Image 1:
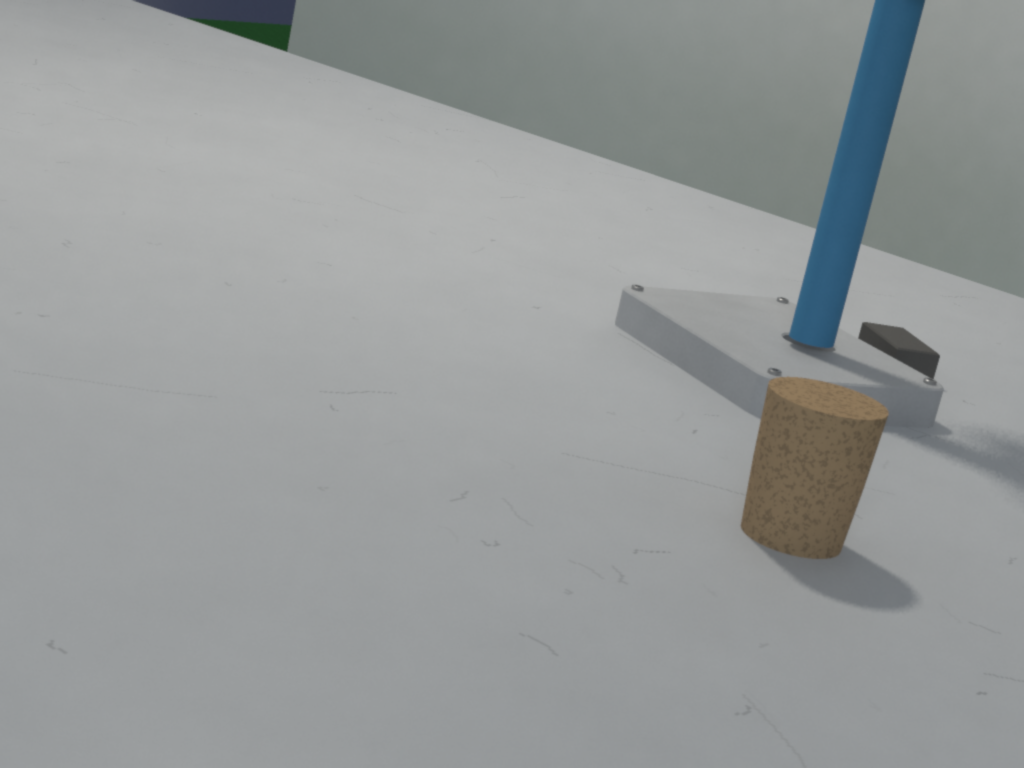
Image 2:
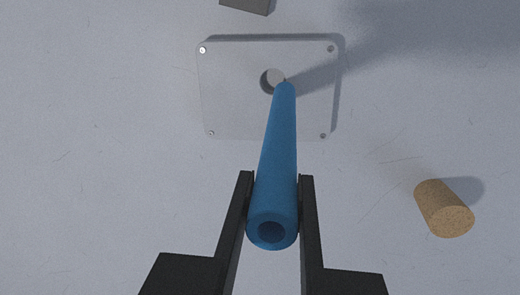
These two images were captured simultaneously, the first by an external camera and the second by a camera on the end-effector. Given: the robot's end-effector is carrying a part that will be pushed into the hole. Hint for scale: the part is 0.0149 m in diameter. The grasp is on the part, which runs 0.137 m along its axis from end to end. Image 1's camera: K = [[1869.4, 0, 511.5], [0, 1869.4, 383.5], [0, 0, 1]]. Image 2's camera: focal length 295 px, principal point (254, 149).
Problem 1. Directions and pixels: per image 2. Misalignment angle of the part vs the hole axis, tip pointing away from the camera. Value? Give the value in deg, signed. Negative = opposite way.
0
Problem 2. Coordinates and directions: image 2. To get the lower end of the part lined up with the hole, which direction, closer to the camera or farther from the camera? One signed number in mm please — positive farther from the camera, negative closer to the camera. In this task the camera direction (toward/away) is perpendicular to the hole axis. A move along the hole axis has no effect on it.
-5
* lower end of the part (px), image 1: (811, 340)
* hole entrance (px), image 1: (809, 341)
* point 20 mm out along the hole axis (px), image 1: (824, 284)
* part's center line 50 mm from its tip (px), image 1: (850, 191)
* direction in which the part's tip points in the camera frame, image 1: [-0.20, 0.94, 0.28]
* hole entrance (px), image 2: (272, 82)
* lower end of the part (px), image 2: (284, 92)
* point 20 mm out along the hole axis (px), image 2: (270, 90)
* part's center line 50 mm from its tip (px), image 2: (282, 118)
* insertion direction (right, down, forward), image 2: [0.11, -0.45, 0.88]
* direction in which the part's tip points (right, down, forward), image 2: [0.12, -0.45, 0.88]
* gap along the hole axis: 3 mm
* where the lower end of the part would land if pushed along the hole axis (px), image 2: (284, 90)
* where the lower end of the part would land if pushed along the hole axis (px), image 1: (809, 349)
